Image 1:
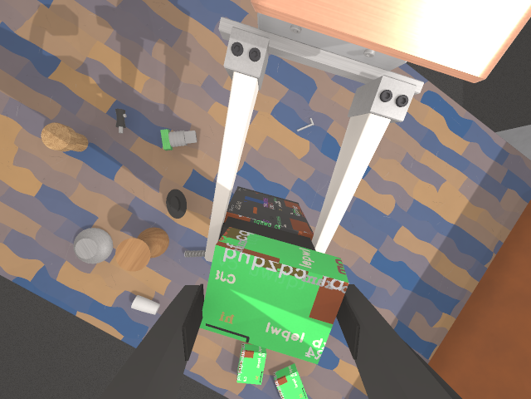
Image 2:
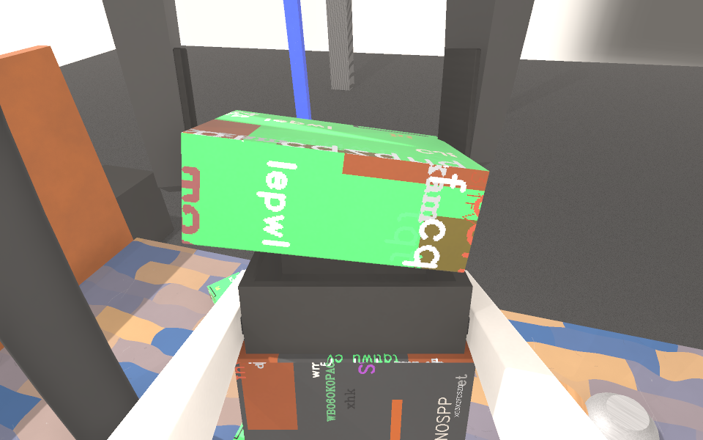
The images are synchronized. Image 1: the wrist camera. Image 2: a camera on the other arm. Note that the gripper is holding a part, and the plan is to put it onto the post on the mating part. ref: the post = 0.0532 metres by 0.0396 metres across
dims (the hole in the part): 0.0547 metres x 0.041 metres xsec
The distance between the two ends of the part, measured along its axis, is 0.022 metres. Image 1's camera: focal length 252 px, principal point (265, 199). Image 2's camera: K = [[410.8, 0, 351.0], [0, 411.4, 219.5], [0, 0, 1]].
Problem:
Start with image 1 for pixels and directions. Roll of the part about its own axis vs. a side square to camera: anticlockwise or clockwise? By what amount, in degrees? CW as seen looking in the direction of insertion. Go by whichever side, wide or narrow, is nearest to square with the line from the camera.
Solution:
5° clockwise

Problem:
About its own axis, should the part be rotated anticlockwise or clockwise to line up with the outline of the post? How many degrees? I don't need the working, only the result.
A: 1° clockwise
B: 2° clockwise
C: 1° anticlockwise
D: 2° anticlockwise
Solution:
B

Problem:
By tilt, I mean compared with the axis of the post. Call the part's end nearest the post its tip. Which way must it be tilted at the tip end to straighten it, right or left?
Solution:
left

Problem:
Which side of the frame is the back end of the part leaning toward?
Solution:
Left

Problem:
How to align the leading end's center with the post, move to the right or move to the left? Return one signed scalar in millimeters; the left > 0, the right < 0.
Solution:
+7.0

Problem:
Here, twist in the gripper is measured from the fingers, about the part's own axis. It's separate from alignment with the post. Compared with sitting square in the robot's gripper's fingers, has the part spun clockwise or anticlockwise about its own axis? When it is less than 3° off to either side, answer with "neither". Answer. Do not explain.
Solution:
clockwise

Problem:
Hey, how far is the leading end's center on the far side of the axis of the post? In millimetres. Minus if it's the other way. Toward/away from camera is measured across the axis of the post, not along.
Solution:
+0.7
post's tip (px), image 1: (260, 270)
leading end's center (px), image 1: (273, 279)
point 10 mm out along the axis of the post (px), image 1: (260, 280)
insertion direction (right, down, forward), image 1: [-0.01, -0.25, 0.97]
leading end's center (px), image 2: (328, 221)
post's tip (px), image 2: (354, 247)
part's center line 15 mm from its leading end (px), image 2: (335, 165)
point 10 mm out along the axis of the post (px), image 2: (354, 213)
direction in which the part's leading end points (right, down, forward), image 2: [-0.13, 0.93, 0.34]
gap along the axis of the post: 8.3 mm
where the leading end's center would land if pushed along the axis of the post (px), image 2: (329, 250)
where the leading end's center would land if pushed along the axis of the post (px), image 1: (272, 271)

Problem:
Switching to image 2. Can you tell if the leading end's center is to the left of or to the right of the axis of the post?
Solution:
left
